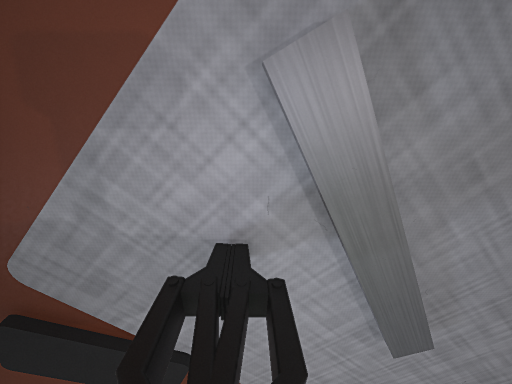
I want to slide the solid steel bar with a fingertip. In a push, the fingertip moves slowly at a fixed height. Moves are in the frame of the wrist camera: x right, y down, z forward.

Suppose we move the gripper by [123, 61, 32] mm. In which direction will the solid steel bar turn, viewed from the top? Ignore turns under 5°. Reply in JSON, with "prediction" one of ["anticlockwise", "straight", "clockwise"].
{"prediction": "anticlockwise"}

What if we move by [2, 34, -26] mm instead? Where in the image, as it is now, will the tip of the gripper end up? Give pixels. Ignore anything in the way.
[230, 351]
